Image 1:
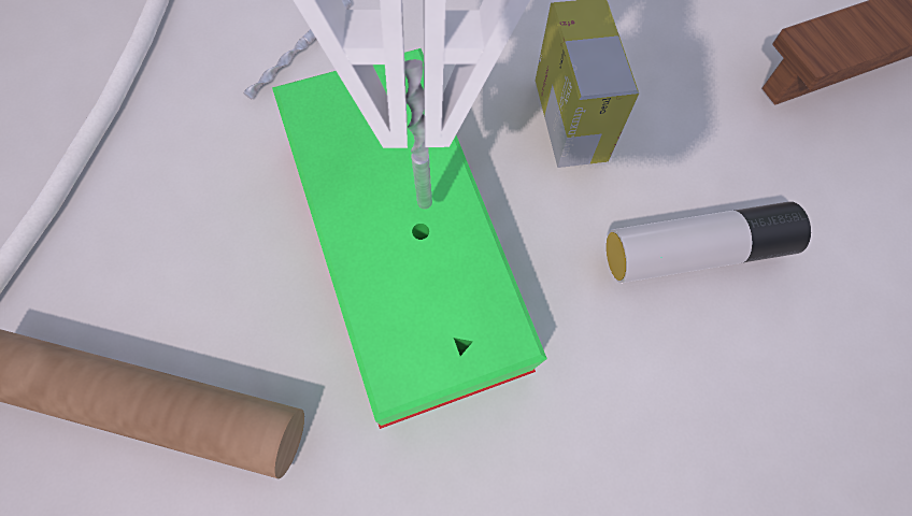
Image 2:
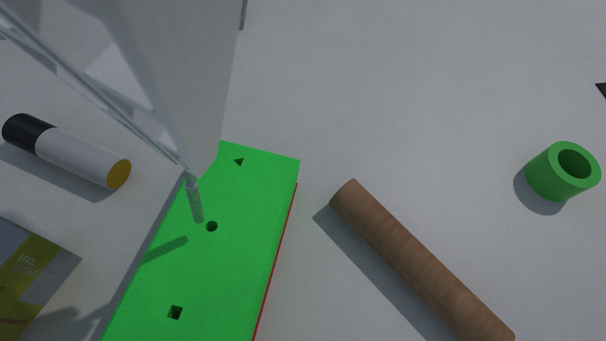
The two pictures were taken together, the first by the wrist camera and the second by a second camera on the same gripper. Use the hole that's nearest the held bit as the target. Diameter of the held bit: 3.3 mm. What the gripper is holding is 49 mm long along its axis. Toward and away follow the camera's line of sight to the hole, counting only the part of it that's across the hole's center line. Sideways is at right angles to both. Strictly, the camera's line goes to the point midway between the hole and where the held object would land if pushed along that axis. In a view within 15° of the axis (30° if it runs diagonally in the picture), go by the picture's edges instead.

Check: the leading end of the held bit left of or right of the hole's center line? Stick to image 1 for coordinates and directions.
Right
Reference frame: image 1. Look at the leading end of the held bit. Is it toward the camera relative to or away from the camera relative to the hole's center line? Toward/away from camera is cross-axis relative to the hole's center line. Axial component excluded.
Away
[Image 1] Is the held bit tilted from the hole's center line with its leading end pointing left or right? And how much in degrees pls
Right, 2 deg
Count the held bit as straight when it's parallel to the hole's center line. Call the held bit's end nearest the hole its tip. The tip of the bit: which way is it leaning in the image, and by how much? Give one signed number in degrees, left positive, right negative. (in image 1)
-2°
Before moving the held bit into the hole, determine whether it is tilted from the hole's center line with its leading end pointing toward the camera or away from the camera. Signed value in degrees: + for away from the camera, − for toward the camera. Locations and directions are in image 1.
1
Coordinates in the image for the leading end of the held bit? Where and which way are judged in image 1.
(424, 202)
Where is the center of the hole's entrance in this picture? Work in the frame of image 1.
(420, 231)
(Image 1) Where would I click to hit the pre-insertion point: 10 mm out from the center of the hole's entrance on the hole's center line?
(420, 214)
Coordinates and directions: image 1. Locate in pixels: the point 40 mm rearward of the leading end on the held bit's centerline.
(414, 100)
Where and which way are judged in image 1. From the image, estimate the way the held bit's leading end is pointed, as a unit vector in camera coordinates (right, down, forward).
[-0.01, 0.30, 0.95]
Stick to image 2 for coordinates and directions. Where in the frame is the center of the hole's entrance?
(211, 226)
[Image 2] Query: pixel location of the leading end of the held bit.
(199, 219)
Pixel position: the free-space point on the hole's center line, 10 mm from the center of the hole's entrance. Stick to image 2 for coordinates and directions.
(208, 213)
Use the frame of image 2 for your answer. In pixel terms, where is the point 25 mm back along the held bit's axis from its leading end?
(189, 177)
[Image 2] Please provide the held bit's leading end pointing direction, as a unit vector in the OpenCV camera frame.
[-0.17, 0.55, 0.82]
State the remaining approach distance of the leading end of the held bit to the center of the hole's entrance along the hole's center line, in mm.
9.5 mm
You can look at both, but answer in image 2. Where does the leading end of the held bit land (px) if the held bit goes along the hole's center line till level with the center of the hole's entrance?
(203, 231)
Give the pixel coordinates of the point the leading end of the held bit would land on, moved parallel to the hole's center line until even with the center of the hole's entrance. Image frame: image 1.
(424, 219)
